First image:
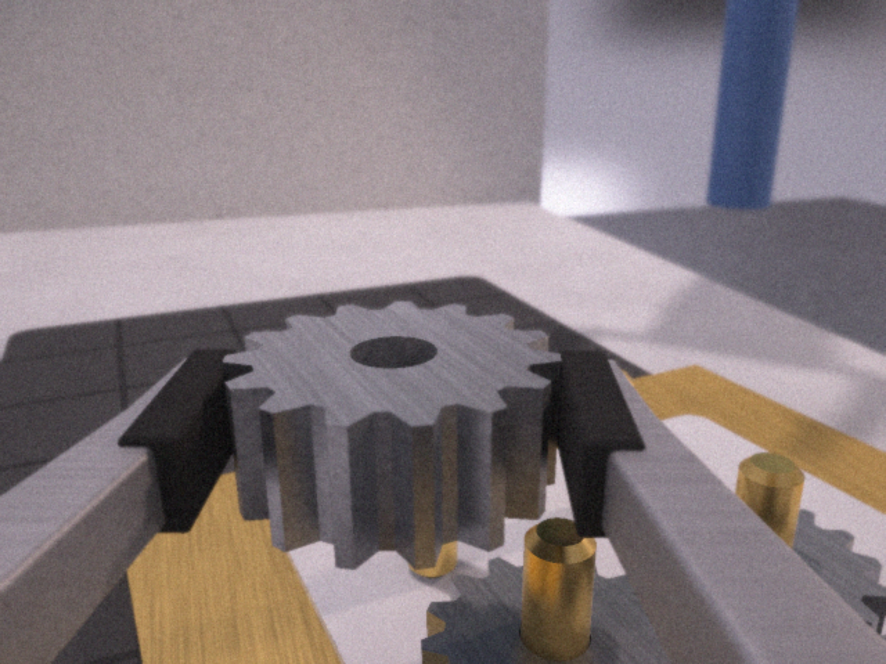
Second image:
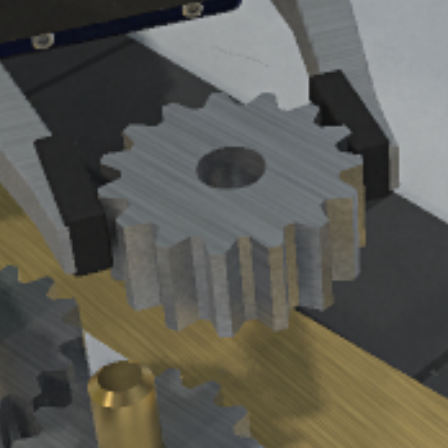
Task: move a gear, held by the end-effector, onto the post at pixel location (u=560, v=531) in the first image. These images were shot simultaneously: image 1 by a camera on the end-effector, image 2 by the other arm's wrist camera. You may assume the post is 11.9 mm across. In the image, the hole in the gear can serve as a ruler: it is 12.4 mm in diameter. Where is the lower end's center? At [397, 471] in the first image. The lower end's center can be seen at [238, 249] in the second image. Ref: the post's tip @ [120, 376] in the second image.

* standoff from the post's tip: 16 mm
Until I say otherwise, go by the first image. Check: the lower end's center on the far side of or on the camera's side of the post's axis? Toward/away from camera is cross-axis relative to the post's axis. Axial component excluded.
camera's side
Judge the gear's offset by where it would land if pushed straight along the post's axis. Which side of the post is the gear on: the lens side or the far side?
the lens side
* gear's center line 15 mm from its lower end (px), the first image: [394, 379]
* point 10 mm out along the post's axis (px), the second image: [113, 336]
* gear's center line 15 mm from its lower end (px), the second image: [233, 186]
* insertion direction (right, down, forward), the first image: [0.00, 0.94, 0.33]
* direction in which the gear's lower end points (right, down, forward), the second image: [-0.03, 0.79, 0.61]
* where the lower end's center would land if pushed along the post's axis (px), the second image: [244, 310]
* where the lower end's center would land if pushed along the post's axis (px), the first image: [399, 559]
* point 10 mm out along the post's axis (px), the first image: [563, 478]
